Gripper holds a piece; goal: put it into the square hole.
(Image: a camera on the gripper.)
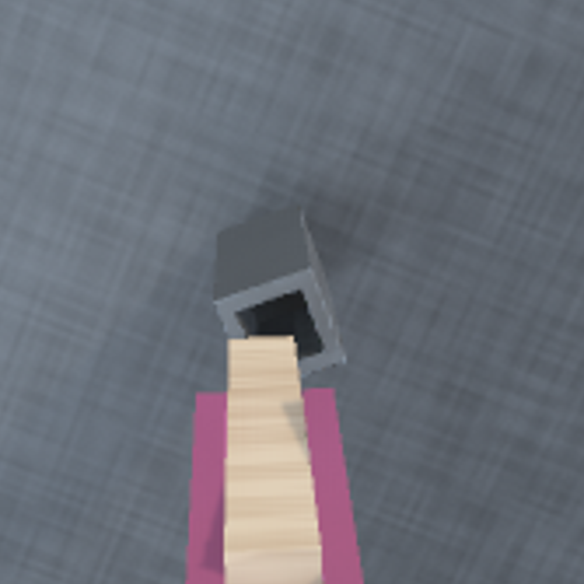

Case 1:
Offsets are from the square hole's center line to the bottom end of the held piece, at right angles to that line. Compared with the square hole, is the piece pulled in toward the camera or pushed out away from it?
Pushed out

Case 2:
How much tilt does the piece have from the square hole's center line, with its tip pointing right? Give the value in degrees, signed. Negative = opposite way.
0

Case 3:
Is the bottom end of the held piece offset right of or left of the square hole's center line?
Left

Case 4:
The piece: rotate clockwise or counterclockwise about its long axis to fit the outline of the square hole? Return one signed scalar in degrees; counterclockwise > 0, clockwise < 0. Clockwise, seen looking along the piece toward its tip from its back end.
+17

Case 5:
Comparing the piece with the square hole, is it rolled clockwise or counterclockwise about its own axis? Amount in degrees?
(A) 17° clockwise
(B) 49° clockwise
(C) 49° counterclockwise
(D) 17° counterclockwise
A

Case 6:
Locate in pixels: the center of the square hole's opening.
x=280, y=332

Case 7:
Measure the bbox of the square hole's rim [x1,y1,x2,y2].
[235, 289, 324, 374]

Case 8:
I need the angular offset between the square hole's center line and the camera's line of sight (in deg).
22°

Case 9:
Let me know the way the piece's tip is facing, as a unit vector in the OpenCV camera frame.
[0.02, -0.16, 0.99]

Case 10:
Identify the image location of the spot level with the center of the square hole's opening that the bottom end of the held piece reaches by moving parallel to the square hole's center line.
x=262, y=346
